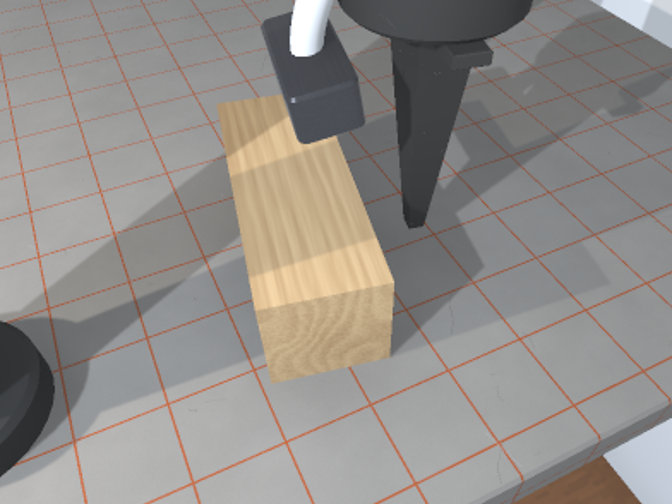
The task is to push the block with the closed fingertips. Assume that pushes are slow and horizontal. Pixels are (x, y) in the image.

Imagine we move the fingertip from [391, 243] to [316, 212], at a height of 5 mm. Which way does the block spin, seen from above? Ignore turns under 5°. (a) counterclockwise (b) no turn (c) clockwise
a
